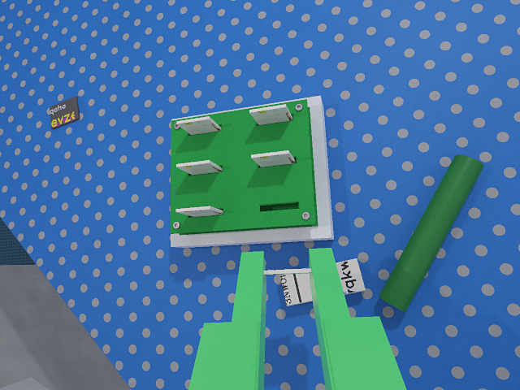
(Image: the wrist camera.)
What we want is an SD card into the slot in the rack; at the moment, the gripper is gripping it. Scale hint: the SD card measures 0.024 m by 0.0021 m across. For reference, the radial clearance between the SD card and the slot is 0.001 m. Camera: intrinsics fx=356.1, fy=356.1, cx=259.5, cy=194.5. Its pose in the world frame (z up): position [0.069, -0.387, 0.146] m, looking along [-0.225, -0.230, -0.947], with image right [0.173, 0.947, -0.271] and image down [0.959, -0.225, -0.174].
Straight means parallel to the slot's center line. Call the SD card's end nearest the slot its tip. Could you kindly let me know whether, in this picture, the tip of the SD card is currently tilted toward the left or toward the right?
The tip is tilted toward the left.

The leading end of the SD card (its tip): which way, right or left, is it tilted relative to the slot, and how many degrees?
Left, 11°

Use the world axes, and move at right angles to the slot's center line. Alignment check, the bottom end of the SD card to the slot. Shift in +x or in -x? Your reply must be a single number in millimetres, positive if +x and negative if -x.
-42.1

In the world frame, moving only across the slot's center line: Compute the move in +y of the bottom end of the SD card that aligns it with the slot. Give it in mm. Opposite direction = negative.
-1.1

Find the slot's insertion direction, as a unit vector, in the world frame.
[0.00, 0.00, -1.00]

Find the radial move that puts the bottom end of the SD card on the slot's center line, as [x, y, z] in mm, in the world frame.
[-42.1, -1.1, 0.0]

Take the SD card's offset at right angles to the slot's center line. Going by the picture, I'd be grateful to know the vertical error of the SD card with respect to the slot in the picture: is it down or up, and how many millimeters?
Down, 41.2 mm

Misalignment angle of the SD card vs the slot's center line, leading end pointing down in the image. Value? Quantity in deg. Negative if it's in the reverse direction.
3

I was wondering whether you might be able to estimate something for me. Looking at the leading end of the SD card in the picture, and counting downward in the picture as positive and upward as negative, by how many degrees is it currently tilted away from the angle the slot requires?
+3°

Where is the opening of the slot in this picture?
x=278, y=206

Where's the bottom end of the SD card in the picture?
x=287, y=272

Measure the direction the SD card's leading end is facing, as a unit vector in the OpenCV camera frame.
[0.08, 0.22, 0.97]

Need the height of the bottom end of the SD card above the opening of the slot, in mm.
17.1 mm

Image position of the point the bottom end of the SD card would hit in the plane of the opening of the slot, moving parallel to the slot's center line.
x=292, y=271
